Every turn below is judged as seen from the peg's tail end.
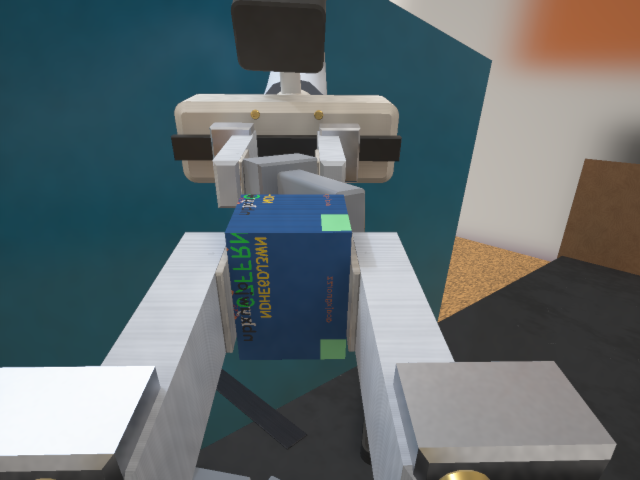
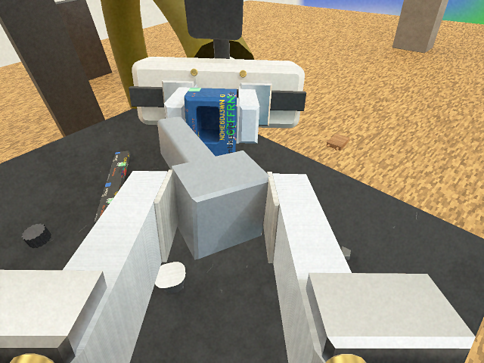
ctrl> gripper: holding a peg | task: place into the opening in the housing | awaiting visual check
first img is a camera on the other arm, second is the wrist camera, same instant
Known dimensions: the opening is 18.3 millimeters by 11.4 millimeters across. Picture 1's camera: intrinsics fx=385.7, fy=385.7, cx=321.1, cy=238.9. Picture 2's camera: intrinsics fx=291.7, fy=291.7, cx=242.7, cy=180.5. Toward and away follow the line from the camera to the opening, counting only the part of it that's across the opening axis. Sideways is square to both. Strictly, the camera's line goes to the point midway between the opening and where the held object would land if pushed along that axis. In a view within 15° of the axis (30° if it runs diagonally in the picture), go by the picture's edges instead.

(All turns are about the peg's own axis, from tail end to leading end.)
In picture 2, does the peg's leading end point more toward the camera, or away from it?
away
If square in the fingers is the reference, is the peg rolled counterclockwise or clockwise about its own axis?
clockwise
